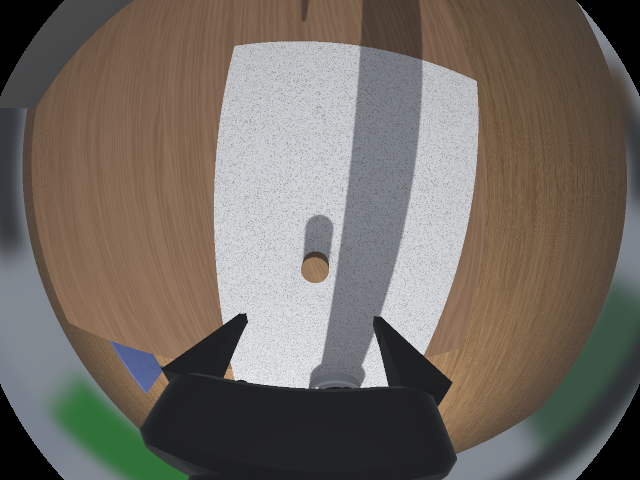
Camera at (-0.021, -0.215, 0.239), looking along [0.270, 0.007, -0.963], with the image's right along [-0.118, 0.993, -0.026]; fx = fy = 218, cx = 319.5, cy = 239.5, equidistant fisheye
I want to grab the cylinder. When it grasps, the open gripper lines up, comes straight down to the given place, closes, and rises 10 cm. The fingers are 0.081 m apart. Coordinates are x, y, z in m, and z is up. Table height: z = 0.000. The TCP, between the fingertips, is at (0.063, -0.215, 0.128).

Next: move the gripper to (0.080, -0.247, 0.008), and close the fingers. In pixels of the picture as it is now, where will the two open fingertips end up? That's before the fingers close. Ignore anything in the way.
(254, 265) and (322, 266)

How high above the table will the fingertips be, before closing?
0.008 m

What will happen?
A finger hits the cylinder on the way in.
